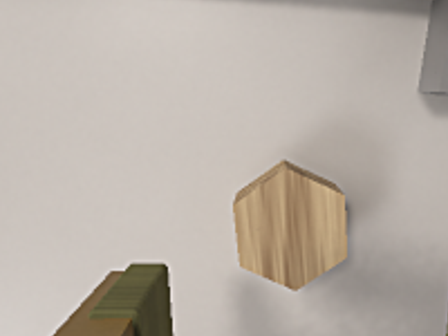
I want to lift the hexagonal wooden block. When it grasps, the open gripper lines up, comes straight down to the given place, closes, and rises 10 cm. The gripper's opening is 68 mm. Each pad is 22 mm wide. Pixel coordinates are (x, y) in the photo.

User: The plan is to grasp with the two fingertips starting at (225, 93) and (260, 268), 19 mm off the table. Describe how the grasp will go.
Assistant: A finger hits the hexagonal wooden block on the way in.
